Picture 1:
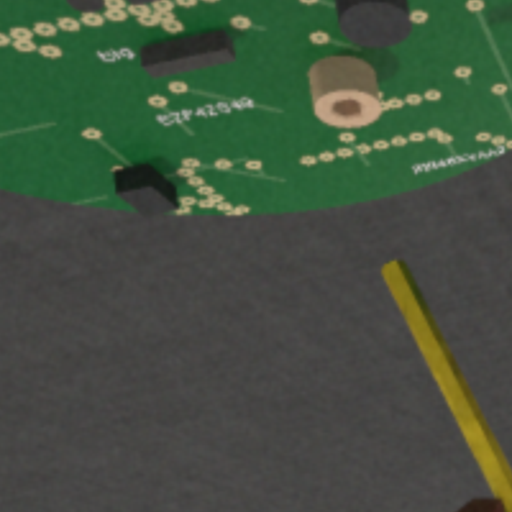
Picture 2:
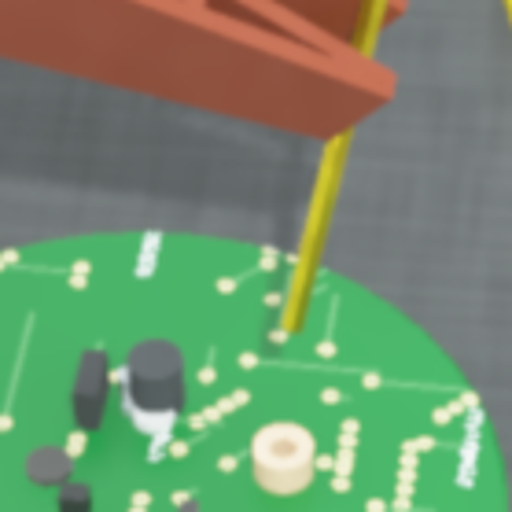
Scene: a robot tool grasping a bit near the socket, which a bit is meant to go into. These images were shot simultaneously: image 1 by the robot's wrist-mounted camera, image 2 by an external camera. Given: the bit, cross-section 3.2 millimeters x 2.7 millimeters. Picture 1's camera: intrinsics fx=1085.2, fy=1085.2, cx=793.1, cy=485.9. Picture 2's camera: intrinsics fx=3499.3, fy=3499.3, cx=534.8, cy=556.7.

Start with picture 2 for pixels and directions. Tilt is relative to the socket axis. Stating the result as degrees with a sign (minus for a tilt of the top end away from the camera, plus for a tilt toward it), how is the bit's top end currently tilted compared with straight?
-12.0°
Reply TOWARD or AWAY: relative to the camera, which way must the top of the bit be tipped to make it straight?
TOWARD
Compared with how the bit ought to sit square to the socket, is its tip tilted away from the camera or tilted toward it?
Toward it
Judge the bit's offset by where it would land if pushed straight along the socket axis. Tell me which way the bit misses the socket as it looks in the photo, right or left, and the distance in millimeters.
Right, 1.7 millimeters
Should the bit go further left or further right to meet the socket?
left
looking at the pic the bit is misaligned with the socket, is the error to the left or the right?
to the right
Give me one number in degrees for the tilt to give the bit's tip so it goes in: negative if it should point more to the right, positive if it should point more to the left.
-13.2°
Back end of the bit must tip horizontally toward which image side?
Left
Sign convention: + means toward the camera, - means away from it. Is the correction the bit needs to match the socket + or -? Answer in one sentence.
The correction is +.
